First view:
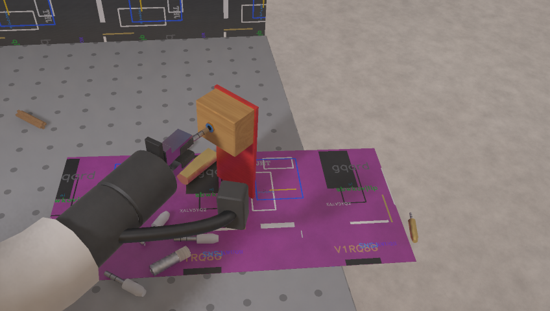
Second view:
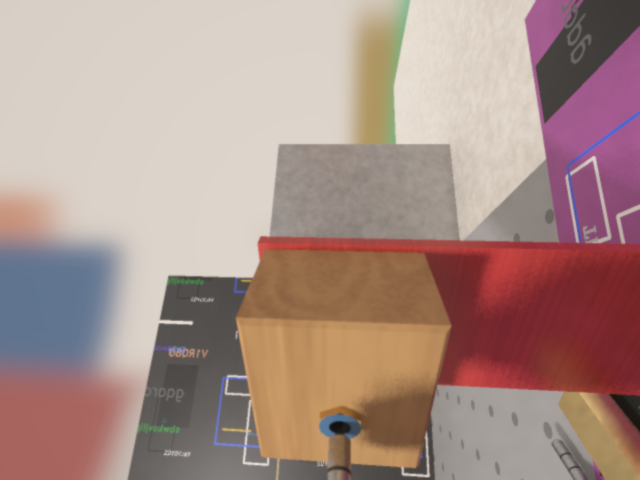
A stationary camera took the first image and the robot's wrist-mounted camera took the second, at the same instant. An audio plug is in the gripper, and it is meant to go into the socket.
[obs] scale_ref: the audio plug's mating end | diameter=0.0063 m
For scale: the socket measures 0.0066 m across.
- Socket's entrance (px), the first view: (209, 127)
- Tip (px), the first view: (207, 129)
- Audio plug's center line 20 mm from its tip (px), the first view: (195, 137)
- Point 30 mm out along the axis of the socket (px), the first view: (191, 140)
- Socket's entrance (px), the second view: (340, 427)
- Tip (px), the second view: (339, 437)
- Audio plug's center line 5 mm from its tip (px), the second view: (339, 456)
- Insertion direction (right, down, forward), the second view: [0.07, -0.49, 0.87]
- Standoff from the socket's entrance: 3.2 mm
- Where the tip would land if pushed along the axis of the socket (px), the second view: (340, 427)
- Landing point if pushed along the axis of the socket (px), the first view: (209, 127)

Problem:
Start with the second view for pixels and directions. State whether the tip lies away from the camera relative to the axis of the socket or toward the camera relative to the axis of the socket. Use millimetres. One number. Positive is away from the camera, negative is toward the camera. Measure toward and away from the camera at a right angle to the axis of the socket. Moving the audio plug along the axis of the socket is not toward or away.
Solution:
-0.1
